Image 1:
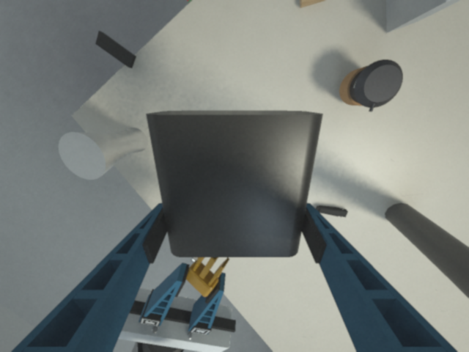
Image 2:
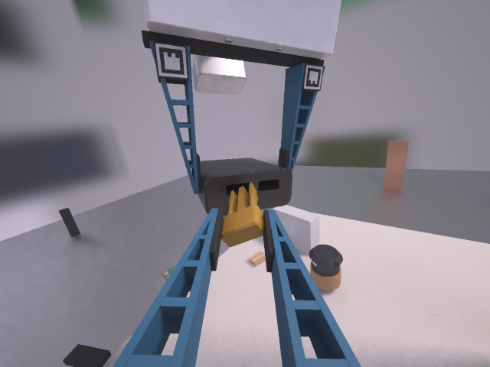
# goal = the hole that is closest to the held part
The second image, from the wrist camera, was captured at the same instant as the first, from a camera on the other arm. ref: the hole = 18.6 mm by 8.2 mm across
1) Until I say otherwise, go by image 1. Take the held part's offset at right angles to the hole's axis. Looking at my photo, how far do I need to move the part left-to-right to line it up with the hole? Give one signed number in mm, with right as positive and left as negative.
-1 mm
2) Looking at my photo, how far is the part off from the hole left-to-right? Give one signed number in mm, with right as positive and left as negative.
+1 mm
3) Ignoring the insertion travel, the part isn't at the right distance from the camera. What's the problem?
It's too close to the camera.
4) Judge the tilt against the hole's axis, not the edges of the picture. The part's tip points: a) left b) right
b
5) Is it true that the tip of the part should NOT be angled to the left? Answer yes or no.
no
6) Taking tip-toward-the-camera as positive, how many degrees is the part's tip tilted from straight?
18 degrees
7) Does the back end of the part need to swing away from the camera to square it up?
No
